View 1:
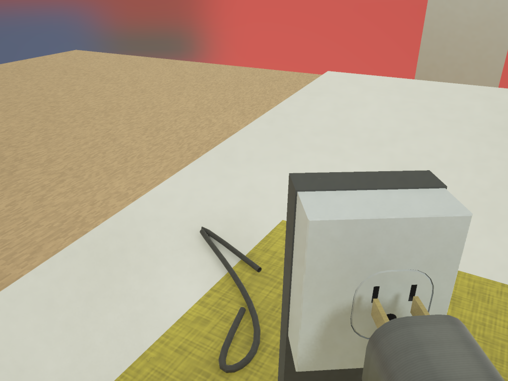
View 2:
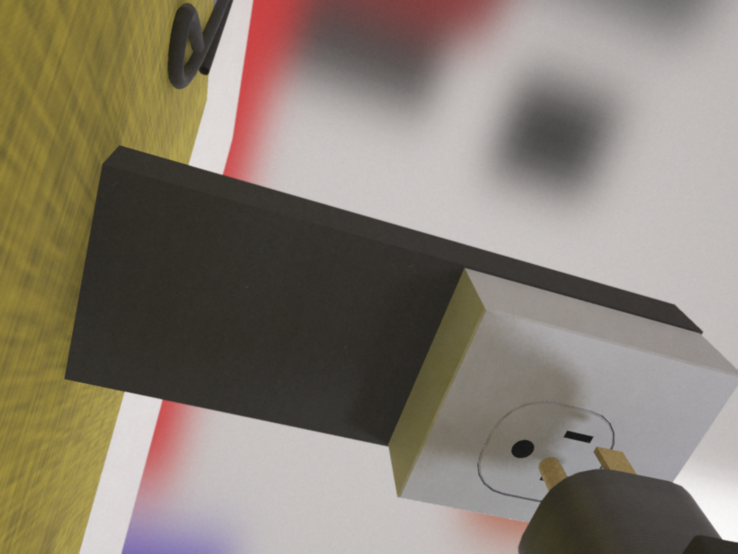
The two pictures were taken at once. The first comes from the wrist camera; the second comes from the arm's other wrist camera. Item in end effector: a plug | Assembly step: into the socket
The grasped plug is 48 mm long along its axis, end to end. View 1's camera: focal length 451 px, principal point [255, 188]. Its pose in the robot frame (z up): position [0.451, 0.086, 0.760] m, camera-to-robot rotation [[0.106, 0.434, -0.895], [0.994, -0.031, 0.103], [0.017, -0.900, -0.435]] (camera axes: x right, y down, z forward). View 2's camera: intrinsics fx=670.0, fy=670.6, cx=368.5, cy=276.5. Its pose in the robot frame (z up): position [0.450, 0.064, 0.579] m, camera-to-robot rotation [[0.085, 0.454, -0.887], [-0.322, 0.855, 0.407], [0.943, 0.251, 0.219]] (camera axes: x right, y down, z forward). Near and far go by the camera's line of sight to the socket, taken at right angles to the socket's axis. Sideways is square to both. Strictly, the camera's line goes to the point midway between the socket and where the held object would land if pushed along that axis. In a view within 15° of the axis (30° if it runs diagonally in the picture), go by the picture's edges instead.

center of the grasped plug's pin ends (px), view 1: [391, 317]
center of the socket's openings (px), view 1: [391, 306]
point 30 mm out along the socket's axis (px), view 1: [431, 378]
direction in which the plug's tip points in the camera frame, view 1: [-0.09, -0.43, 0.90]
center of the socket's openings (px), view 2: [546, 454]
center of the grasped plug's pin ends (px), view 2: [573, 469]
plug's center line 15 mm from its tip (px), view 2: [601, 523]
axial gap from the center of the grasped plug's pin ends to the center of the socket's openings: 7.7 mm
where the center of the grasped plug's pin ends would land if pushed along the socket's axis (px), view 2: [560, 445]
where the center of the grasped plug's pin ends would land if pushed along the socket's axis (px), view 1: [383, 301]
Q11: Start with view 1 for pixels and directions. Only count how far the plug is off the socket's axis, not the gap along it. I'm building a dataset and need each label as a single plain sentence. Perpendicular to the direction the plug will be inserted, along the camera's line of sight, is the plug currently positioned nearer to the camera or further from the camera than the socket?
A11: It is positioned nearer to the camera.
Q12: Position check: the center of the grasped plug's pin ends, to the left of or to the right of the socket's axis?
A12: left
